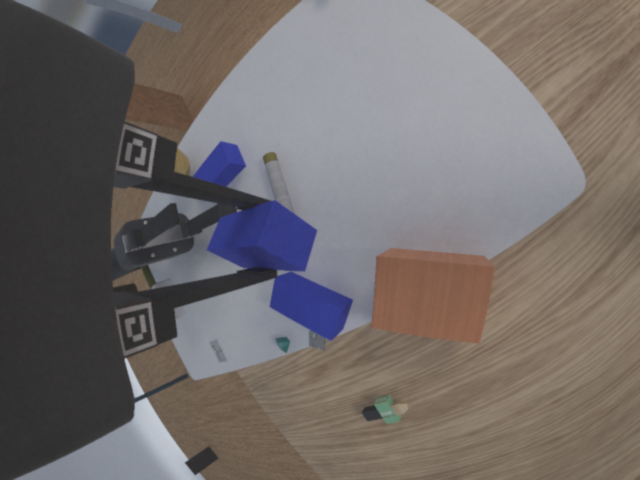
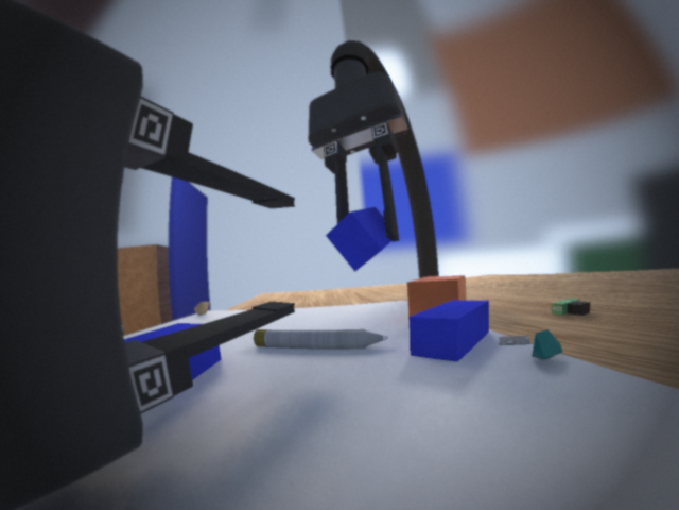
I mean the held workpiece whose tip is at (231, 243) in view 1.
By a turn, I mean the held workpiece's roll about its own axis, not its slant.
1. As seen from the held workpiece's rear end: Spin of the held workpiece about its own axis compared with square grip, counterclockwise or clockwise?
Clockwise

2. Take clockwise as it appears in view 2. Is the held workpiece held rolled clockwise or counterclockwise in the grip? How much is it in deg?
26 degrees counterclockwise

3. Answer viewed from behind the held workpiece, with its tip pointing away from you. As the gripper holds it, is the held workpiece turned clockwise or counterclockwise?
Clockwise

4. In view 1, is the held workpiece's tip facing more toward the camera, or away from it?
Away
